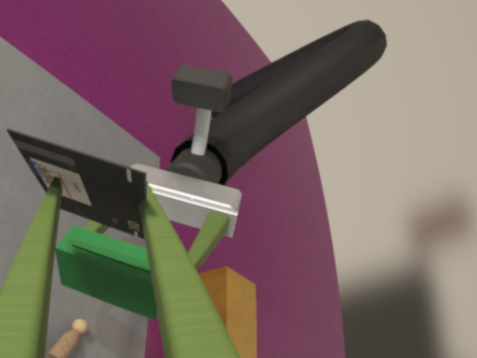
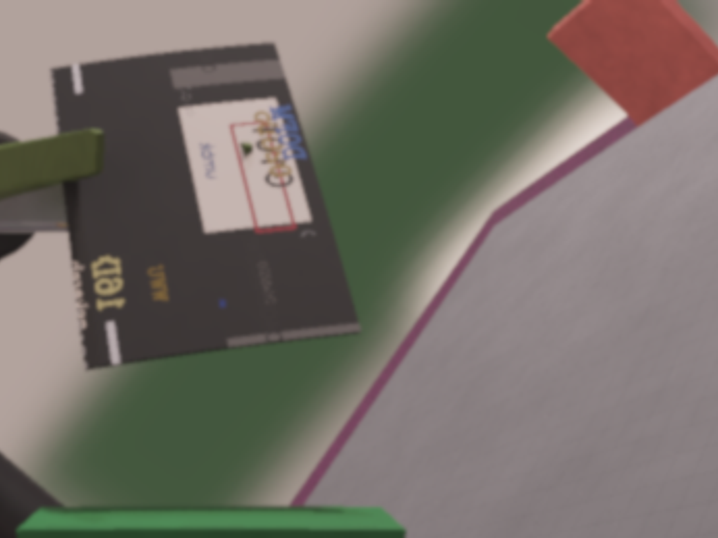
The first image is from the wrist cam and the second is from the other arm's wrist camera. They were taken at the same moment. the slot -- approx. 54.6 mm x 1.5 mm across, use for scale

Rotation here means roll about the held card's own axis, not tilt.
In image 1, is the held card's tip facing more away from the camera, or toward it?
away
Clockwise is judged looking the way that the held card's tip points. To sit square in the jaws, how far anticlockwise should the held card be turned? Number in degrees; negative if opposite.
24
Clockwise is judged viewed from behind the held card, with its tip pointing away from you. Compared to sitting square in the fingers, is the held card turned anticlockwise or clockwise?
clockwise
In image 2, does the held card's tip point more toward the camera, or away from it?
toward
